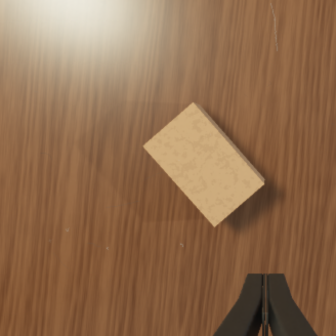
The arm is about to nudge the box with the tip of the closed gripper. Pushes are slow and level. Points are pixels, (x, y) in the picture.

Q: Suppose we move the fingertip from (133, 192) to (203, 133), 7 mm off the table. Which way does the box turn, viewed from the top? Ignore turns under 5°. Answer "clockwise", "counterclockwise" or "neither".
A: clockwise
